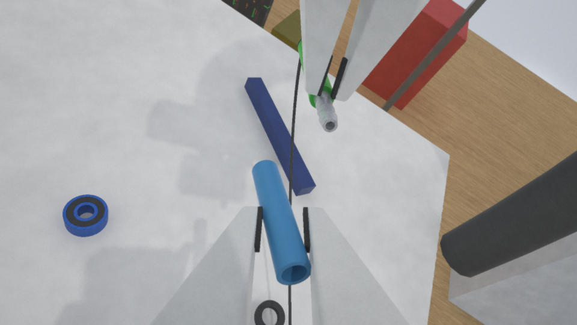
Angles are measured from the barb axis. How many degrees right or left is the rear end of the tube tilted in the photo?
10° right.

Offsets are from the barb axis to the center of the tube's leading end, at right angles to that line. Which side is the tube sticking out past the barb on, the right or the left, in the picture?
left

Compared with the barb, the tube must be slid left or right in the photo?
Right

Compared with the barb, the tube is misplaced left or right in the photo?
Left

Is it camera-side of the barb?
No.

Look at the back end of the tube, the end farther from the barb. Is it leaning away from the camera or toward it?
Away

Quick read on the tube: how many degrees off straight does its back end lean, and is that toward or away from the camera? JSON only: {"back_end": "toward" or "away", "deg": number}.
{"back_end": "away", "deg": 2}
